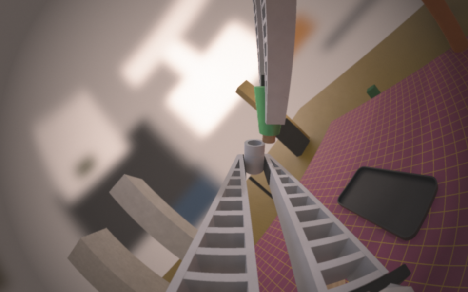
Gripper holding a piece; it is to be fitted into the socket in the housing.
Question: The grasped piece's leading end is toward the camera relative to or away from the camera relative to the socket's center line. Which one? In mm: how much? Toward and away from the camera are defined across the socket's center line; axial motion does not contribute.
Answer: Toward, 3.5 mm
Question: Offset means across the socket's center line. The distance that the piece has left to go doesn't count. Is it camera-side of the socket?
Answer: Yes.
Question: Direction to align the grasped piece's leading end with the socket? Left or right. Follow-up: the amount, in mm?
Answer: Left, 10.2 mm
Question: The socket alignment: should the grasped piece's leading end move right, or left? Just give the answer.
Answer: Left
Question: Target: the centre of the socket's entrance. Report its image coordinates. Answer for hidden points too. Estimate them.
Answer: (254, 142)
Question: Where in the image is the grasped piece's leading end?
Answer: (268, 141)
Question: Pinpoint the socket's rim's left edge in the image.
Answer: (247, 142)
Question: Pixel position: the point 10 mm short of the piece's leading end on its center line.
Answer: (269, 127)
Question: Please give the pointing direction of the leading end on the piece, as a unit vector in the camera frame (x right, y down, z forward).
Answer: [0.02, 0.92, 0.39]
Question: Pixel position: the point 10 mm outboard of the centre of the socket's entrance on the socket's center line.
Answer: (255, 129)
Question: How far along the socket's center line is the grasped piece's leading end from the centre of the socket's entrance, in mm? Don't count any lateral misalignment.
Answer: 2.9 mm
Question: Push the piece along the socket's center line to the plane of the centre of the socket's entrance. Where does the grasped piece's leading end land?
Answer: (268, 145)
